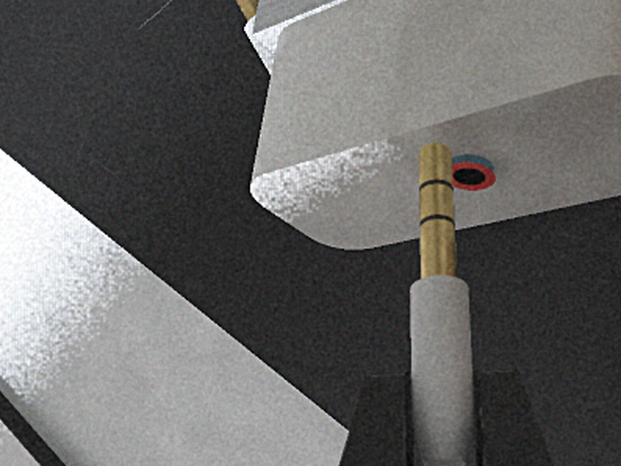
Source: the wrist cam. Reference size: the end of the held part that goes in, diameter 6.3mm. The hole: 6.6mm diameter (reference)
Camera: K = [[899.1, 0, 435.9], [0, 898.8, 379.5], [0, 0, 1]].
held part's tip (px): (434, 149)
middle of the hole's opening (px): (469, 176)
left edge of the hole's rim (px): (453, 174)
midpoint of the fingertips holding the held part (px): (442, 384)
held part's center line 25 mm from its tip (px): (438, 265)
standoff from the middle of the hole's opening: 2 mm
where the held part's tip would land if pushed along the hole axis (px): (435, 140)
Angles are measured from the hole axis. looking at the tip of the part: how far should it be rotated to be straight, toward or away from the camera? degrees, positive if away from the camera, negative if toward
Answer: -5°
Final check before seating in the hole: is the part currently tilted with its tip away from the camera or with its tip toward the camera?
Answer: It is tilted with its tip 5° away from the camera.
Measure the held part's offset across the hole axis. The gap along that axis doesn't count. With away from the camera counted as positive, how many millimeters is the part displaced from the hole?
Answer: -12 mm
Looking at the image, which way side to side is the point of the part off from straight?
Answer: Left
